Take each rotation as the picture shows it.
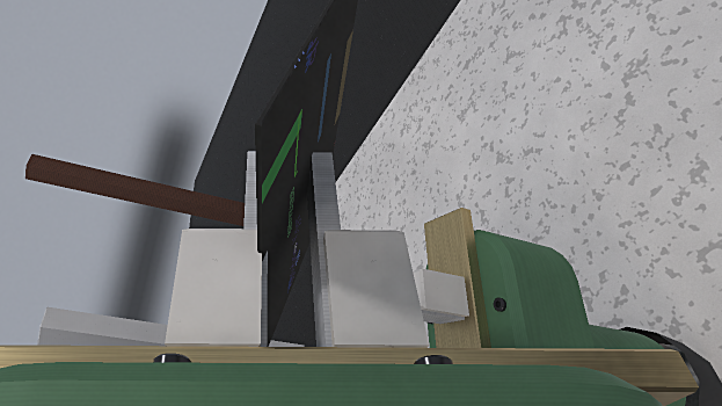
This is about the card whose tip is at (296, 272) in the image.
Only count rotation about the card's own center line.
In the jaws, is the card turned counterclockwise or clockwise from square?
Clockwise
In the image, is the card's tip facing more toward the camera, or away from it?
Away
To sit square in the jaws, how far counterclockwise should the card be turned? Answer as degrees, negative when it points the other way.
+22
